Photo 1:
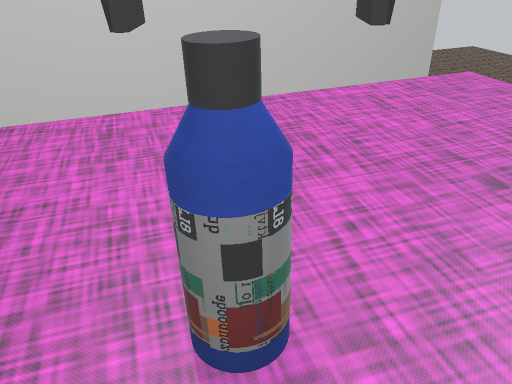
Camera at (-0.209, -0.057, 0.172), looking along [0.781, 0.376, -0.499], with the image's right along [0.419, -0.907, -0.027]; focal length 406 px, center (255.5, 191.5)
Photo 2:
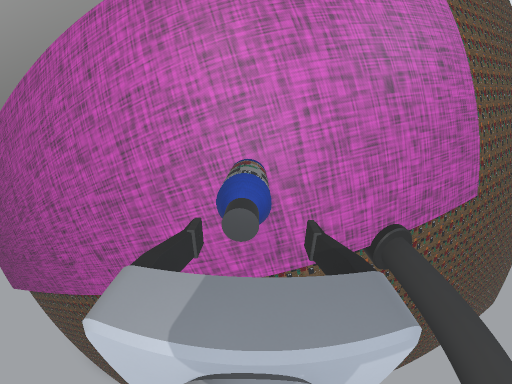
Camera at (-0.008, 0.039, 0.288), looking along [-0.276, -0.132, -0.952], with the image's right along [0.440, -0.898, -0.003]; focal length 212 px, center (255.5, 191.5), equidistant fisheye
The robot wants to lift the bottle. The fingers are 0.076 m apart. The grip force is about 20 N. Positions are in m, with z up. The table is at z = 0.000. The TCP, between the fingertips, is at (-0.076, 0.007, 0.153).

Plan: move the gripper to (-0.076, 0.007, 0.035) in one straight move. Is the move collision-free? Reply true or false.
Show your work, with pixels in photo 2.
Path of the gripper's tip: (254, 232) to (255, 186)
Height above the table: 0.153 m to 0.035 m
After 0.076 m, the body of the gripper hits the bottle at (221, 222).
Answer: false

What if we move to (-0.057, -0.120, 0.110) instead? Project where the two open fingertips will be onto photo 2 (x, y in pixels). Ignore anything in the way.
(336, 243) and (394, 239)

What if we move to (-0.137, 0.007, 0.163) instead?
(178, 291) and (267, 297)

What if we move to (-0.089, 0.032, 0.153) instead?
(168, 230) and (267, 235)

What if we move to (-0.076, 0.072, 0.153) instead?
(129, 194) and (224, 197)
